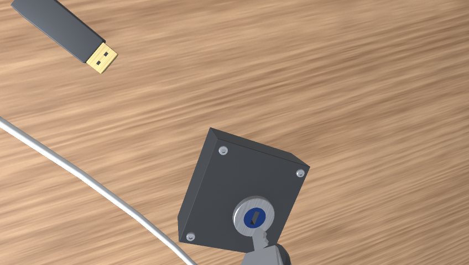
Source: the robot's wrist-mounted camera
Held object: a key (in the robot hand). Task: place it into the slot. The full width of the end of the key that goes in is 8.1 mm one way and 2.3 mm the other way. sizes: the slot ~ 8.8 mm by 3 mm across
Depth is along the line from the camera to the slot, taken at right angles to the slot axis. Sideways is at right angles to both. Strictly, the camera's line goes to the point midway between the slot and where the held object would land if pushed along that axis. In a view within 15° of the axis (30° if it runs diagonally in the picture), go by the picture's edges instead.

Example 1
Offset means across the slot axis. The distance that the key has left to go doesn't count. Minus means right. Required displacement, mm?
-1.4 mm
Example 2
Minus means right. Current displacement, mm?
1.4 mm
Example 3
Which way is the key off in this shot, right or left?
It's off to the left.
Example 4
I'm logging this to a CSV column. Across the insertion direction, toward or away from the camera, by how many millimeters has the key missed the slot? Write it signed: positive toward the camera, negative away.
2.7
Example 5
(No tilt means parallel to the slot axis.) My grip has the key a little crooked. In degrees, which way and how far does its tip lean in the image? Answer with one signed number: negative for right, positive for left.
-9.0°
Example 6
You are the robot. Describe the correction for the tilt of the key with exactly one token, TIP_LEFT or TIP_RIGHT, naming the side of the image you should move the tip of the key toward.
TIP_LEFT
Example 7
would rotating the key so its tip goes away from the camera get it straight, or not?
no
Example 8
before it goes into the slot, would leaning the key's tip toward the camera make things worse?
no
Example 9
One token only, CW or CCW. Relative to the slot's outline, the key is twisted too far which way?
CW
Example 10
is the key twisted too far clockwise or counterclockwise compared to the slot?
clockwise
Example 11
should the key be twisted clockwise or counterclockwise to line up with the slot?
counterclockwise
